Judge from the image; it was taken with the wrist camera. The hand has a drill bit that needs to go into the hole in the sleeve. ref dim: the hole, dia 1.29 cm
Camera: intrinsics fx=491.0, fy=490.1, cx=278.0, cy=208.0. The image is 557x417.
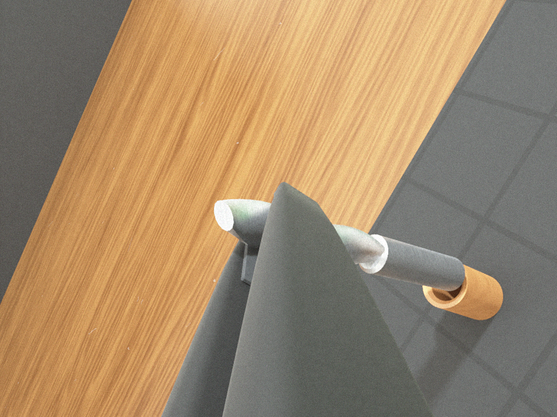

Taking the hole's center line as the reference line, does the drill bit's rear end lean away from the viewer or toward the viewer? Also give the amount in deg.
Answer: Away, 2°
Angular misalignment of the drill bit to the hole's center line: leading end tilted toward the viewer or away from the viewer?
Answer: Toward
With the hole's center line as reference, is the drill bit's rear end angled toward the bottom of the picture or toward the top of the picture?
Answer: Down
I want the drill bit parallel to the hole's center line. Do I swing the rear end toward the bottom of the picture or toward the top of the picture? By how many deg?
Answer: Up, 4°
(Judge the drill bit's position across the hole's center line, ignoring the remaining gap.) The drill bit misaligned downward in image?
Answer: No
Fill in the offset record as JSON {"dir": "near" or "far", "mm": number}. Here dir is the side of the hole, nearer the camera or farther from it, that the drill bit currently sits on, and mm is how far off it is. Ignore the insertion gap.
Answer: {"dir": "near", "mm": 3}
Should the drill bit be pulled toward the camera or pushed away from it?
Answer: pushed
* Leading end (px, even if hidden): [451, 274]
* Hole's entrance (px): [444, 283]
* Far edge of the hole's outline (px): [430, 277]
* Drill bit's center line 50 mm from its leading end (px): [358, 250]
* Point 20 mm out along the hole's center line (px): [414, 272]
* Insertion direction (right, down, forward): [0.74, 0.29, 0.60]
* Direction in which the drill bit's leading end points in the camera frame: [0.78, 0.23, 0.58]
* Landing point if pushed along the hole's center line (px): [455, 275]
